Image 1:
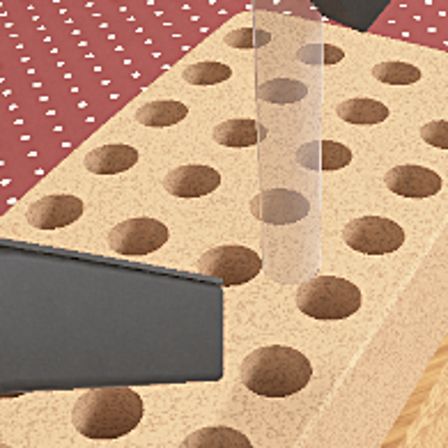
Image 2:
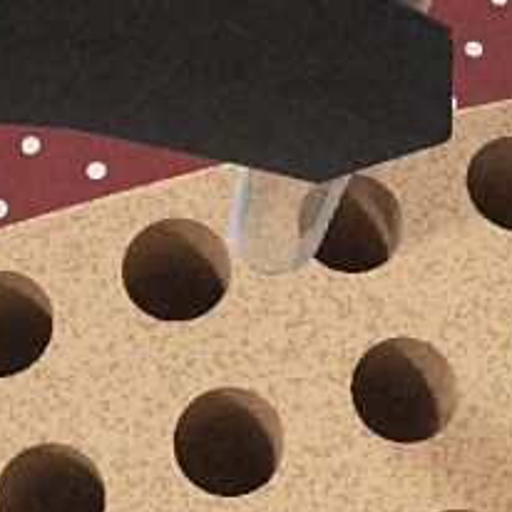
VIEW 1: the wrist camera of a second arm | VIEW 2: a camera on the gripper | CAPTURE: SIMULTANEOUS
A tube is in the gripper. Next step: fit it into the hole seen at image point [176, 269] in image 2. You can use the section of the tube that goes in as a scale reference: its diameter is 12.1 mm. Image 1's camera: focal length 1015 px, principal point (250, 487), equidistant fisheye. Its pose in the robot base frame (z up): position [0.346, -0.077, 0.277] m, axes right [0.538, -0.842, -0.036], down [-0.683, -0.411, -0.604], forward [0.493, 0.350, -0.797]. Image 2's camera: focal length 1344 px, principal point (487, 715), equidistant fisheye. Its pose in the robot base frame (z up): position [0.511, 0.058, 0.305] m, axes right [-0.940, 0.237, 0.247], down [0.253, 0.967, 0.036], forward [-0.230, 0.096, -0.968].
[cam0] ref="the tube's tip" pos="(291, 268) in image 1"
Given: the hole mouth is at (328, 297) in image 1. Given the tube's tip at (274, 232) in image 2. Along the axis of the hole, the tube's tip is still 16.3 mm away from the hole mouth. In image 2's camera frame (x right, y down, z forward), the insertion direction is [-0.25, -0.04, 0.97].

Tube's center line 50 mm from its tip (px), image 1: (288, 57)
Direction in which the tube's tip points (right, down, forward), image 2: [-0.25, -0.03, 0.97]

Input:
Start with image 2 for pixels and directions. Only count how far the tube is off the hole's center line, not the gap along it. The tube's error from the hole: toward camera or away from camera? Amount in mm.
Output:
Away from camera, 2.2 mm.

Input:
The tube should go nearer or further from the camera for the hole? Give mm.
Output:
Nearer, 2.2 mm.
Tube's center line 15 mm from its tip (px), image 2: (287, 192)
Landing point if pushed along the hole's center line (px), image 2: (263, 268)
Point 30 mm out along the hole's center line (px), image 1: (330, 190)
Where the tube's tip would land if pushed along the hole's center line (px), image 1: (291, 324)
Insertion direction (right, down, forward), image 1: [0.04, 0.60, 0.80]
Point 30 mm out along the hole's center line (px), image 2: (183, 196)

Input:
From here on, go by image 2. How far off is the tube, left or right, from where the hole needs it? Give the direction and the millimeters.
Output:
11.8 mm right

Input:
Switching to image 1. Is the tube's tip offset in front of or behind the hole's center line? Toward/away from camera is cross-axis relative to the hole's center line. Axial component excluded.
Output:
In front

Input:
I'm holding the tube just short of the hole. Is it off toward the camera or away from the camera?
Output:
It's off toward the camera.
